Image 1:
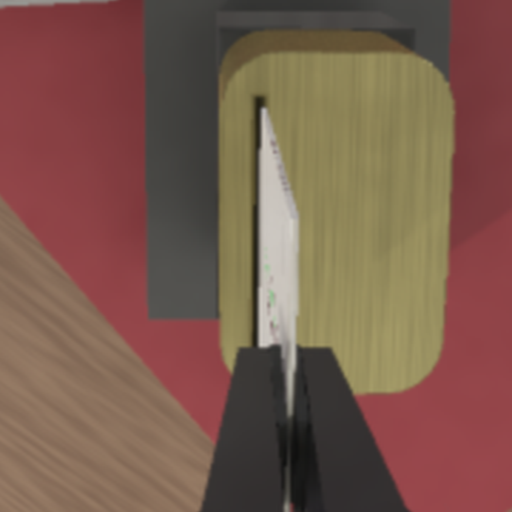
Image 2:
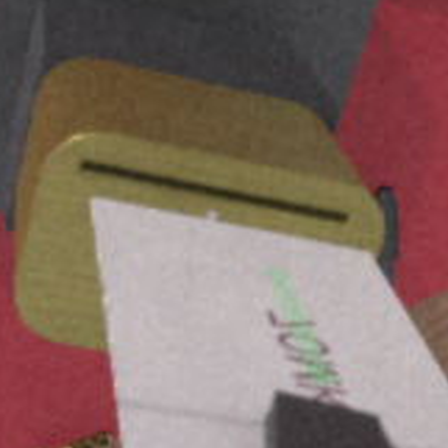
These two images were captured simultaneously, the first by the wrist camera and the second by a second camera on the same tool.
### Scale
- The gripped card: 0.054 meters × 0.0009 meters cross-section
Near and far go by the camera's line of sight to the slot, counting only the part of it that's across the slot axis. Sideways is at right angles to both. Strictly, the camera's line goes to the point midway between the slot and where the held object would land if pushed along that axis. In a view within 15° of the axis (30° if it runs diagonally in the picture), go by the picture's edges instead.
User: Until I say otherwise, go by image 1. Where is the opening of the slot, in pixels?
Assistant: [259, 232]
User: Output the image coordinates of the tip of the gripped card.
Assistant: [262, 250]
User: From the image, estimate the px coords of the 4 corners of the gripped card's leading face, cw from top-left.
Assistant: [261, 115], [266, 115], [262, 377], [258, 377]
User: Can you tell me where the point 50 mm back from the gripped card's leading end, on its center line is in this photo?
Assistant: [275, 337]
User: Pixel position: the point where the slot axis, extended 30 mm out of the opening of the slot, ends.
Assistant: [265, 274]
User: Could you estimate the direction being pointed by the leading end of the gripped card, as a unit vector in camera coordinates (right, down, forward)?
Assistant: [0.05, -0.24, 0.97]
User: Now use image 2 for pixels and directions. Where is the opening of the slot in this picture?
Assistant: [218, 194]
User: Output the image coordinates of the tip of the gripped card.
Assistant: [233, 226]
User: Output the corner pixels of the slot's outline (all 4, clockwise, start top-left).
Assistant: [83, 161], [349, 216], [345, 225], [81, 171]
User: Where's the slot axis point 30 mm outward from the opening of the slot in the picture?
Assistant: [243, 258]
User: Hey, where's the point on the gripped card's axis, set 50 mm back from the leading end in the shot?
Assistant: [285, 361]
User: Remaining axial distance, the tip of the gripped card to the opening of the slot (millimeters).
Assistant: 15.6 mm
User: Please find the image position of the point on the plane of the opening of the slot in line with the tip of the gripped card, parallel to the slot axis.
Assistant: [221, 195]
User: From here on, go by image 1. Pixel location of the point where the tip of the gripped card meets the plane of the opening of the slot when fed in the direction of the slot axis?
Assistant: [259, 230]
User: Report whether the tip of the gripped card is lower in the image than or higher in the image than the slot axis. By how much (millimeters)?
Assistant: Higher, 0.6 mm
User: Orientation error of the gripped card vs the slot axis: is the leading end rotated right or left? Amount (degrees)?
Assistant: 0 degrees
